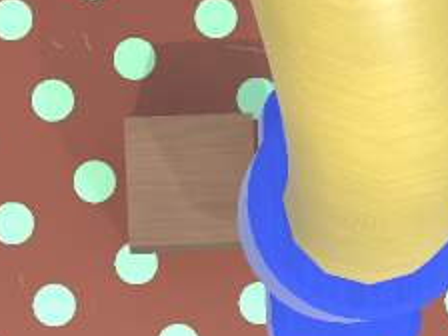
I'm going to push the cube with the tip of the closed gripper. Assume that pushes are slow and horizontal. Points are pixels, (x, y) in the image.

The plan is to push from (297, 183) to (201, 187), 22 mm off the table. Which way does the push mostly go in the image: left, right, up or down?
left

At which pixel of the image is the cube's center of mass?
(189, 186)

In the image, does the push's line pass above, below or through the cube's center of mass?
Through it

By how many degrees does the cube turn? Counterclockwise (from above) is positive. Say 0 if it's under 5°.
0
